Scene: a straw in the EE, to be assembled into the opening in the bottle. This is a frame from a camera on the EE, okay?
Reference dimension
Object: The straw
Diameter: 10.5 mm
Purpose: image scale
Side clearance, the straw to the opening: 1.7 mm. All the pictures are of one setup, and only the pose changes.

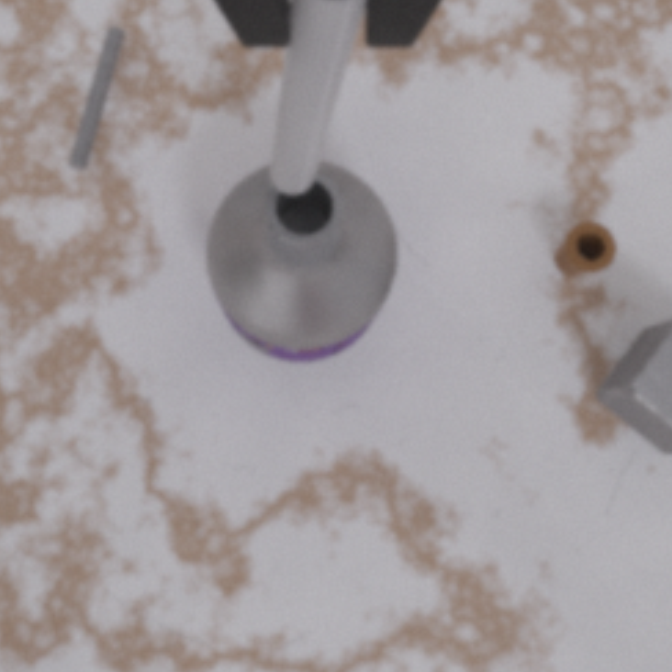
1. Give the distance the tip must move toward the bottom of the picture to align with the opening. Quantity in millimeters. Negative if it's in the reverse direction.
6.8

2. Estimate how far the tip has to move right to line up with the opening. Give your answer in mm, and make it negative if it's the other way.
2.9

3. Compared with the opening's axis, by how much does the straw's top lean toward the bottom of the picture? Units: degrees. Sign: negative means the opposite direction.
0

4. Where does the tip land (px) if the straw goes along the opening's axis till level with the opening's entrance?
(292, 178)

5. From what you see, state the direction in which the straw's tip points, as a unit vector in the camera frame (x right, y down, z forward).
[-0.08, 0.25, 0.96]

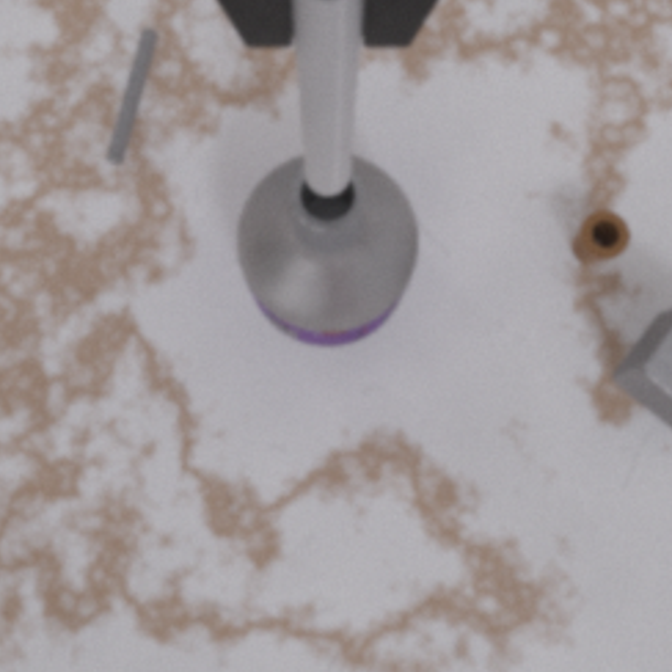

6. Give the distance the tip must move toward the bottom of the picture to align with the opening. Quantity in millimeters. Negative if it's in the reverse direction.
0.0

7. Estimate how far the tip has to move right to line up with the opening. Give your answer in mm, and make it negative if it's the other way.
0.0

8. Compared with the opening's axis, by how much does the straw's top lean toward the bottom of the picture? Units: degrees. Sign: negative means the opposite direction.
0

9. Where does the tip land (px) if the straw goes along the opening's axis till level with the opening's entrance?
(327, 194)

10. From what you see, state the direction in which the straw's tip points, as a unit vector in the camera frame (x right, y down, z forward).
[0.00, 0.25, 0.97]

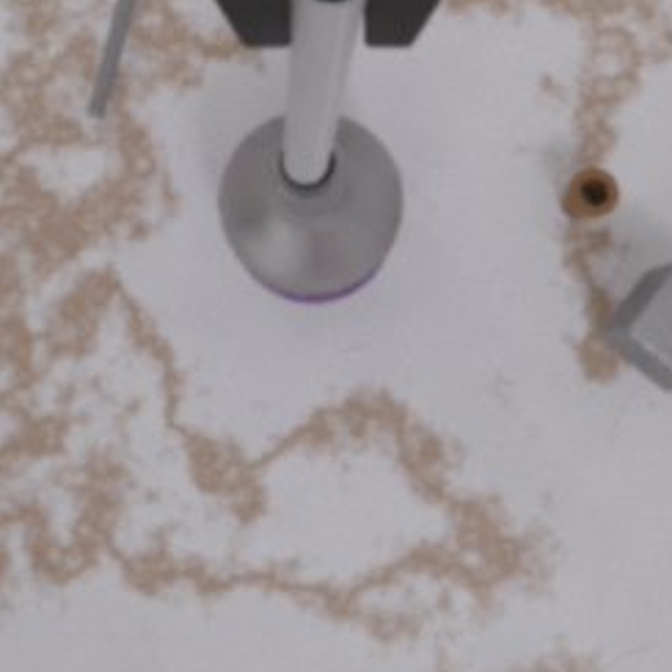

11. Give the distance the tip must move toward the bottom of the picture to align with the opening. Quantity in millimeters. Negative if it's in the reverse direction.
-2.5

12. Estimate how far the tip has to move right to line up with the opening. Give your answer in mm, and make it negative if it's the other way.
0.2

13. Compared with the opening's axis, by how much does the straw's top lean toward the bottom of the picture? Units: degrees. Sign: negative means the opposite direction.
-2

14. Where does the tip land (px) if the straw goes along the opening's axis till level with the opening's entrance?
(306, 171)

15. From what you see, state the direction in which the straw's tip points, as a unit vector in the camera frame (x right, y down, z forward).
[-0.05, 0.22, 0.97]

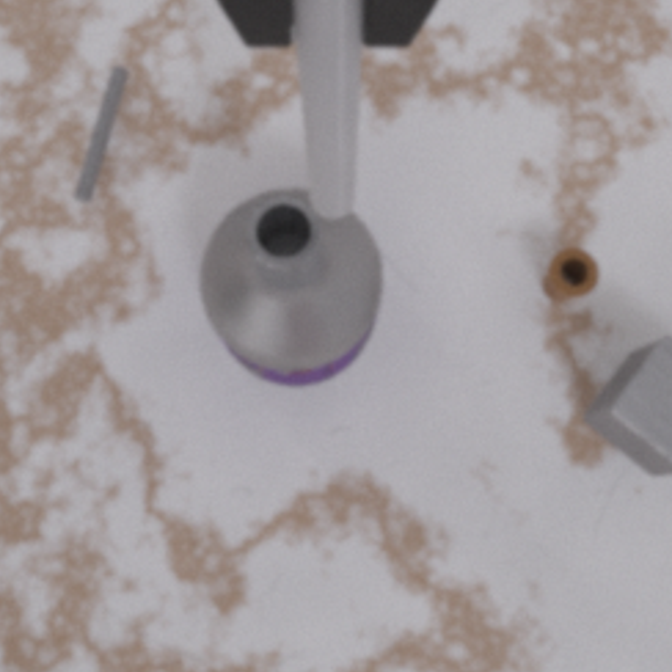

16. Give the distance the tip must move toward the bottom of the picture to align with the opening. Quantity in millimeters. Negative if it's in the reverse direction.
2.9

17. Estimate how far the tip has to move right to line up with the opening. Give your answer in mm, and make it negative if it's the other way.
-12.2

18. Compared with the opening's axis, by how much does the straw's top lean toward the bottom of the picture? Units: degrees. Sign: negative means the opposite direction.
-1

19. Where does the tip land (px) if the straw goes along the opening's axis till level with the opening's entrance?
(332, 219)

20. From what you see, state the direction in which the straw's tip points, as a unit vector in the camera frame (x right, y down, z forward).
[0.01, 0.31, 0.95]

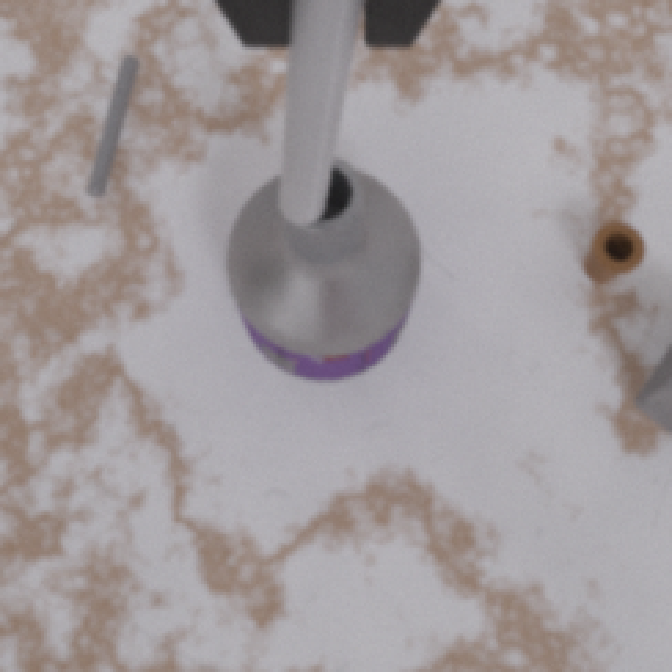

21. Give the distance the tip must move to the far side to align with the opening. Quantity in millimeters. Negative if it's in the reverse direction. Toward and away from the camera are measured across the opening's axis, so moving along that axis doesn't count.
2.7

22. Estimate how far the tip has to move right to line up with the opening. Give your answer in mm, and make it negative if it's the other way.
4.9

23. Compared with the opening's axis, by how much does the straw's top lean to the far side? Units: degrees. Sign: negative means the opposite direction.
0

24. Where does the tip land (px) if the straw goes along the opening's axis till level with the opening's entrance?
(302, 204)

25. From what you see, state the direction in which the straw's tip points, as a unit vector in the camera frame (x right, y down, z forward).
[-0.06, 0.33, 0.94]

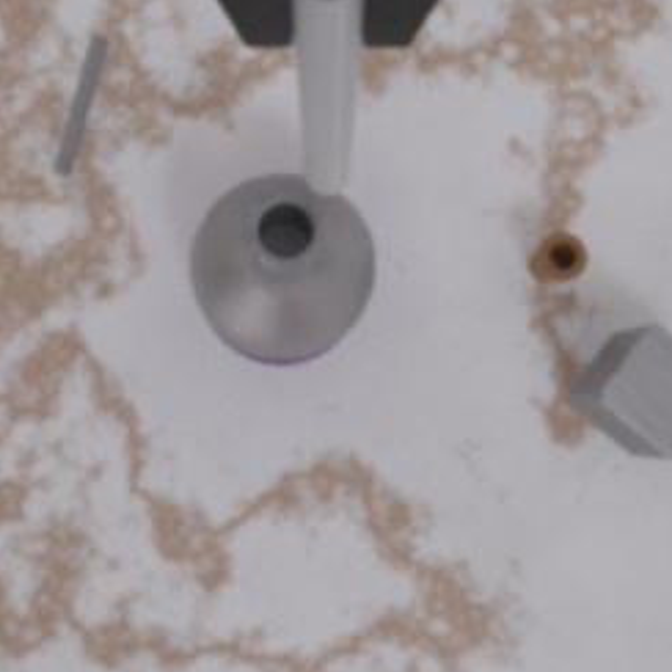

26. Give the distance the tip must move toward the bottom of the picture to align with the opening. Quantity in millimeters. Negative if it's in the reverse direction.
11.0

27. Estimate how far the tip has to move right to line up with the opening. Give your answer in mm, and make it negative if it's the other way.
-9.5

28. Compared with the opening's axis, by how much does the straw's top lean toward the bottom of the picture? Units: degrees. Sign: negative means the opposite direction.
-2

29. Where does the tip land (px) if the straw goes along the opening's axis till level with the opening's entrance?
(324, 187)

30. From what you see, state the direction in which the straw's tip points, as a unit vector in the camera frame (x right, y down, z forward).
[0.00, 0.25, 0.97]

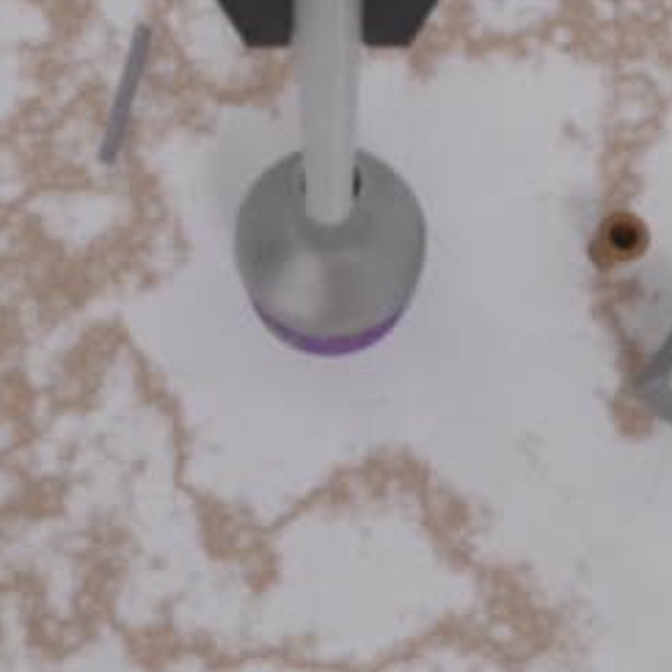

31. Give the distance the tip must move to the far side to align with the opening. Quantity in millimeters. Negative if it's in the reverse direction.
5.8

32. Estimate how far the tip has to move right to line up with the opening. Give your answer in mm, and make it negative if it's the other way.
0.4

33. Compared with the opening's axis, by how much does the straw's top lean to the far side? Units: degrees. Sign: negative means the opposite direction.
3

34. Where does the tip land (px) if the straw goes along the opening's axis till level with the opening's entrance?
(329, 205)

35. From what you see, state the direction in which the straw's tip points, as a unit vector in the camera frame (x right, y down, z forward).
[0.00, 0.33, 0.94]

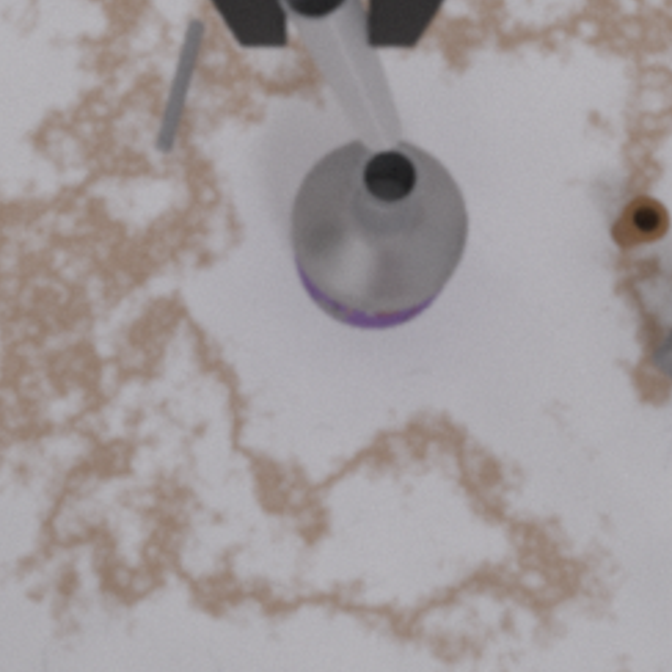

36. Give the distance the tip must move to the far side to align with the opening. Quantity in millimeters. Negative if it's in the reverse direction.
-2.7

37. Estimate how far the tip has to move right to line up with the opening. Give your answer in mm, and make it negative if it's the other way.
4.6

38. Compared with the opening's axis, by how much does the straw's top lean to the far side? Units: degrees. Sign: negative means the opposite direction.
-8

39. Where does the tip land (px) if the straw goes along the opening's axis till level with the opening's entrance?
(374, 162)

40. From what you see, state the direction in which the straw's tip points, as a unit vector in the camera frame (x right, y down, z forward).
[0.13, 0.14, 0.98]
